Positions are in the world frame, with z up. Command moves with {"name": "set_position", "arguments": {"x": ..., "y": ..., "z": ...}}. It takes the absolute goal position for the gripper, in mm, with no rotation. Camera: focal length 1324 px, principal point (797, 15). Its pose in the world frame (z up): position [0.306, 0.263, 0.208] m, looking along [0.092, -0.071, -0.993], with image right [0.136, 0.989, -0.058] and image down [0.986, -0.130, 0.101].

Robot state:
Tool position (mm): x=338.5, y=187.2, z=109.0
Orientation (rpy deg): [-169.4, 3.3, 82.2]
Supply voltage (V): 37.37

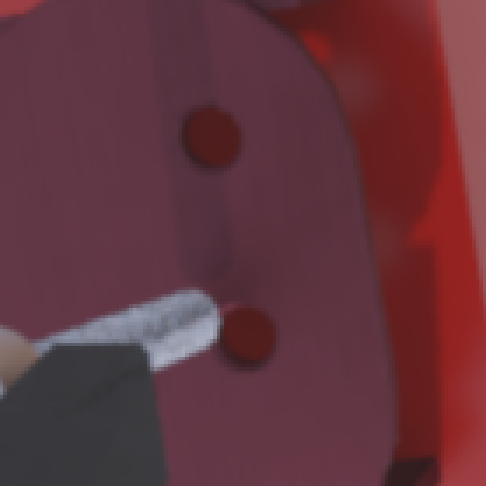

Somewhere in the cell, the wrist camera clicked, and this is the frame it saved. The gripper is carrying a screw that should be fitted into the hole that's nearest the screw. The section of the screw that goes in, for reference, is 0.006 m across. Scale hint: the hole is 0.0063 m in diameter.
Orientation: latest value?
[-169.4, 3.3, 82.2]
